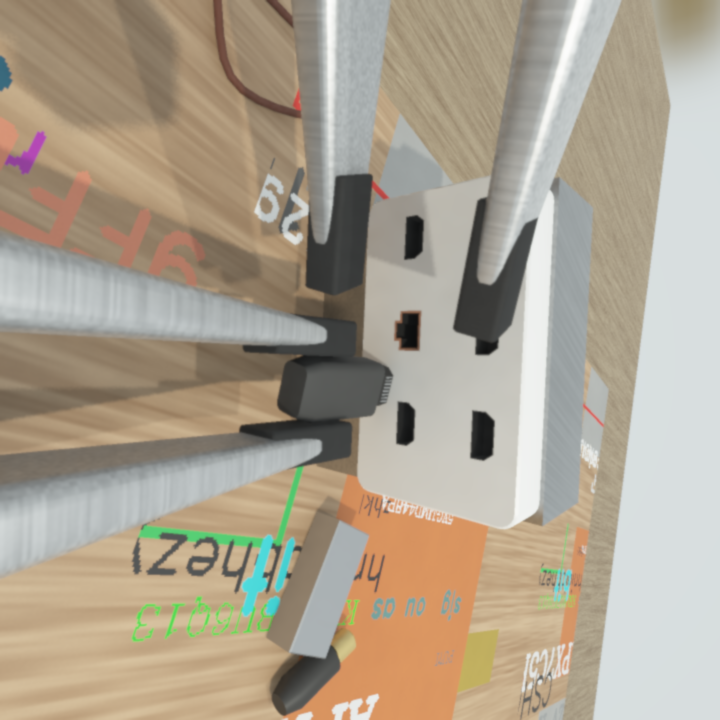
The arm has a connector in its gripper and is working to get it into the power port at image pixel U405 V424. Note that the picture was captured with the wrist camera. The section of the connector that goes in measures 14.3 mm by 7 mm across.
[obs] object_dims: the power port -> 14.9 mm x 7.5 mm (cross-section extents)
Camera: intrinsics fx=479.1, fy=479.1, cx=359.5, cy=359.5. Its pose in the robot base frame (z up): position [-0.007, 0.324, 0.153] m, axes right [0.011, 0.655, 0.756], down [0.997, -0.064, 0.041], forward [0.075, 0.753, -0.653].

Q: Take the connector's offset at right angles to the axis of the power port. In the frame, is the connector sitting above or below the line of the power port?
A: Above

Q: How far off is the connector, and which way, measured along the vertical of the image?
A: 13.7 mm toward the top

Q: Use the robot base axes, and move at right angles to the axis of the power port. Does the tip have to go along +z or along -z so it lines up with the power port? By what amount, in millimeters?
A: 10.0 mm +z

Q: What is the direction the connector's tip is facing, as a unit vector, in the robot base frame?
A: [0.08, 1.00, 0.00]

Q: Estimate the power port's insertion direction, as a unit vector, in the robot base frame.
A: [0.08, 1.00, 0.00]

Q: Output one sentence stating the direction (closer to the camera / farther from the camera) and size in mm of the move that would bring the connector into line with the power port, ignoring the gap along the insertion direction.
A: Move it 7.8 mm closer to the camera.

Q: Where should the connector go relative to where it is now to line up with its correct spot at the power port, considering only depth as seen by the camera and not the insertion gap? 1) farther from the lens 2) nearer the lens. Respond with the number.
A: 2

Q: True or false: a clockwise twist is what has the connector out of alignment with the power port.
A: True

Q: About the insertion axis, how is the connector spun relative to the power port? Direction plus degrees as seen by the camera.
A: CW 14°

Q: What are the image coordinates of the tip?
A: (382, 386)

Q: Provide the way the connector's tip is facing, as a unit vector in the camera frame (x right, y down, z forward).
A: [0.65, 0.02, 0.76]

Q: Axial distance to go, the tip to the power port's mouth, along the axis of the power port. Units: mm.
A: 0.7 mm

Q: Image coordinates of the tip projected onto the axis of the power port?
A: (404, 424)

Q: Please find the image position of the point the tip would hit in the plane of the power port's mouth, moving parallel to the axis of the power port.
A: (384, 385)

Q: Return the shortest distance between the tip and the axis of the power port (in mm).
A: 15.8
